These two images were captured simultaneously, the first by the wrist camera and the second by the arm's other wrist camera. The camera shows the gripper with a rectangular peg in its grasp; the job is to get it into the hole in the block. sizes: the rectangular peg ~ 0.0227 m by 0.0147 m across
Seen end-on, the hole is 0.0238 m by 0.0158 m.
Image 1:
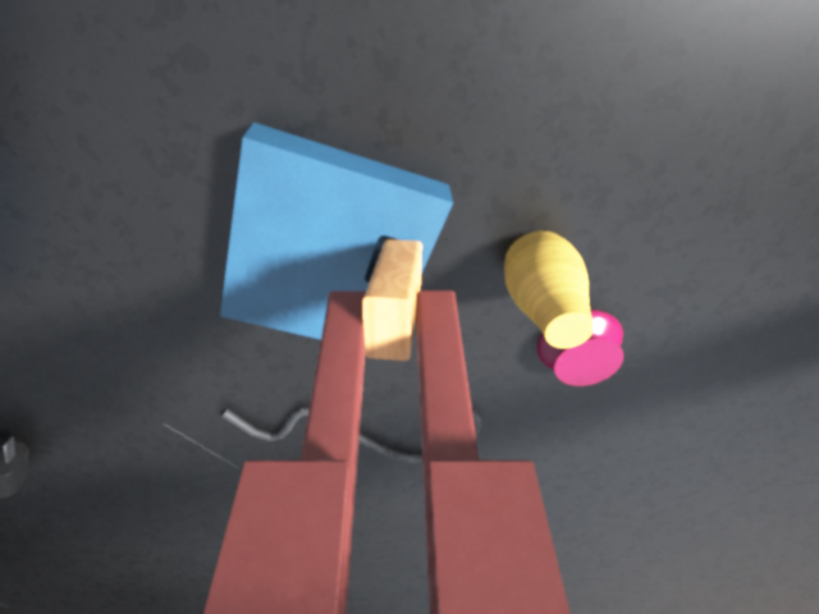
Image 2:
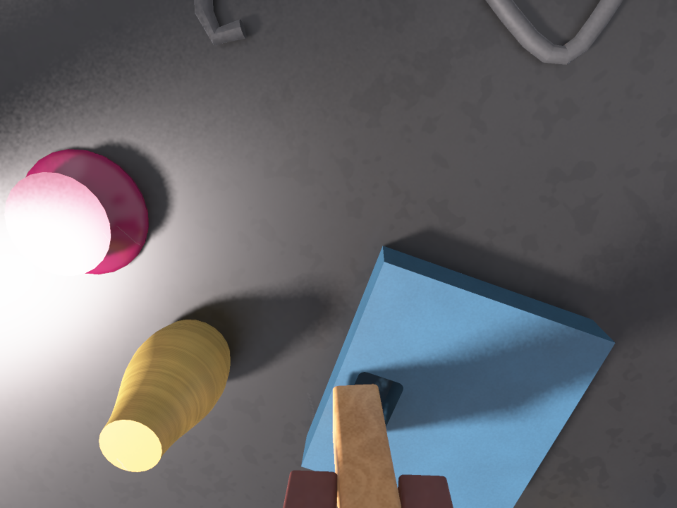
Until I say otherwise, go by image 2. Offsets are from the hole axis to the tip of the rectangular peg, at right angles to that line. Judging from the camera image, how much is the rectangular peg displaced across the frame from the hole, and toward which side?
5.1 mm toward the left
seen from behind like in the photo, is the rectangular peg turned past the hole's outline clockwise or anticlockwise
anticlockwise
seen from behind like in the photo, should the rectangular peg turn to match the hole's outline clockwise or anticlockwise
clockwise
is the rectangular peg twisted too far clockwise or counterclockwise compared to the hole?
counterclockwise
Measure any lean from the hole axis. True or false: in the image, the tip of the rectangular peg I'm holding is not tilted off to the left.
False
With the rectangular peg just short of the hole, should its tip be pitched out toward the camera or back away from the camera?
Back away from the camera
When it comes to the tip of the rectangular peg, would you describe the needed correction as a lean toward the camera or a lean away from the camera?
Away
